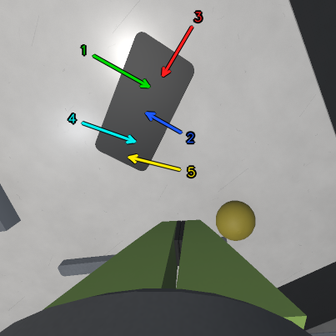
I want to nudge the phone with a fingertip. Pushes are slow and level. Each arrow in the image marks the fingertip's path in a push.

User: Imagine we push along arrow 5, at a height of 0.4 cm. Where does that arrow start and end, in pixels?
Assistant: From [179, 169] to [129, 157]

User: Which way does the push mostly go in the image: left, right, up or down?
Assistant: left

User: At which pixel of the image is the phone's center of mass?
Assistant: [142, 109]

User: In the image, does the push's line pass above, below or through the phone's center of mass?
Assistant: Below it

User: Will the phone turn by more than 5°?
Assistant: Yes.
